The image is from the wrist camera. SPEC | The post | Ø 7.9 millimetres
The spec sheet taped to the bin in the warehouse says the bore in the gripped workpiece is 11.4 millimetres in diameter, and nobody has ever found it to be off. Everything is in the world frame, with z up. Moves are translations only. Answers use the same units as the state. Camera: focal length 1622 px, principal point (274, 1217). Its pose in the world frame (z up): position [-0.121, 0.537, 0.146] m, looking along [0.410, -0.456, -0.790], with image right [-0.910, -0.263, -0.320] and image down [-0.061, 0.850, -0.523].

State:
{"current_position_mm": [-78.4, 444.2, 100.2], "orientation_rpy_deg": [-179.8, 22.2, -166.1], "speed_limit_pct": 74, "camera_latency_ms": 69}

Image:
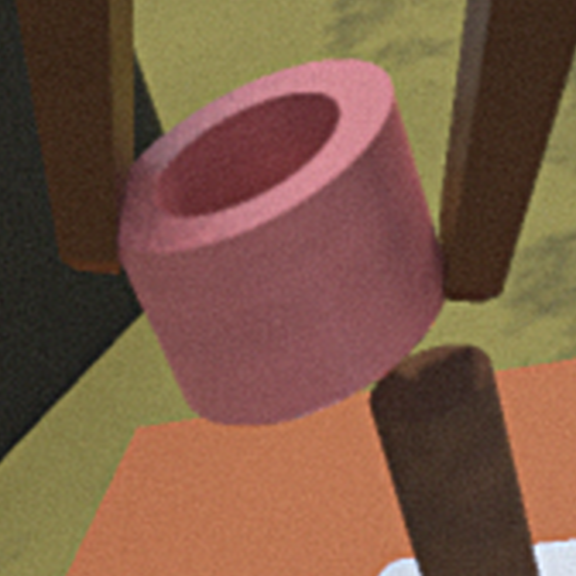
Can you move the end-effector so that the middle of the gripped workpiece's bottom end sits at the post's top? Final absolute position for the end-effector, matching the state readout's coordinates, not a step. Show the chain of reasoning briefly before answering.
Now at [-78.4, 444.2, 100.2]
Move by [-6.2, -0.6, -4.5]
x: -78.4 - 6.2 = -84.6
y: 444.2 - 0.6 = 443.6
z: 100.2 - 4.5 = 95.7
Answer: [-84.6, 443.6, 95.7]
